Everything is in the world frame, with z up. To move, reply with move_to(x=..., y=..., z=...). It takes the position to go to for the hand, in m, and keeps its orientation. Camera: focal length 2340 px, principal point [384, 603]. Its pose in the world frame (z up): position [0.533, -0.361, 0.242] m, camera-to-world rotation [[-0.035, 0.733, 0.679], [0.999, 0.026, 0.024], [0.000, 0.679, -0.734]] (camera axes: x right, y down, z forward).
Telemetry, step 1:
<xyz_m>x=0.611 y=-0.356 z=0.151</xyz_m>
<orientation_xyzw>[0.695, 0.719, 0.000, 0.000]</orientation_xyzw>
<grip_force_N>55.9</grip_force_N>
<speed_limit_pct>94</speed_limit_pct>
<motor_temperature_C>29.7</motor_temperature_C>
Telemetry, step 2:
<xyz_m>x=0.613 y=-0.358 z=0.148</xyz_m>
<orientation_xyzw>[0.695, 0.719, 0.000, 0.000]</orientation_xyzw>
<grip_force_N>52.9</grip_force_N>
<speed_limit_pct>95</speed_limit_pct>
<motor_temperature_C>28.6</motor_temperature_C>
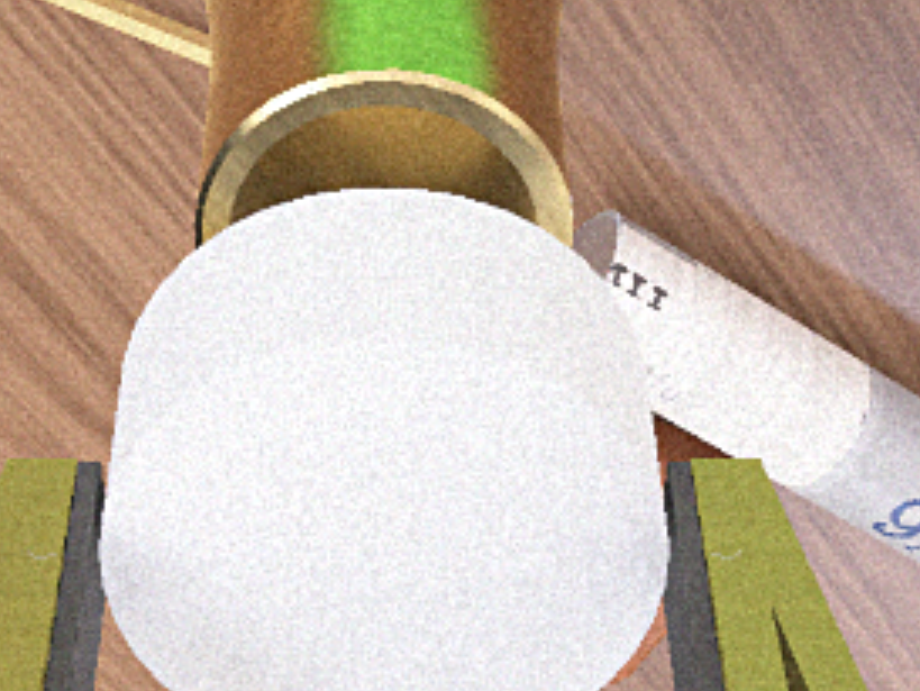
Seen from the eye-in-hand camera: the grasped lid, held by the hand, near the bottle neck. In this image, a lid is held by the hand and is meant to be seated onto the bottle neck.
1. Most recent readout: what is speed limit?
95%

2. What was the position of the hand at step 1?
x=0.611 y=-0.356 z=0.151

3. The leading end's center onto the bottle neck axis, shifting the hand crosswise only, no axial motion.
move_to(x=0.613, y=-0.358, z=0.148)
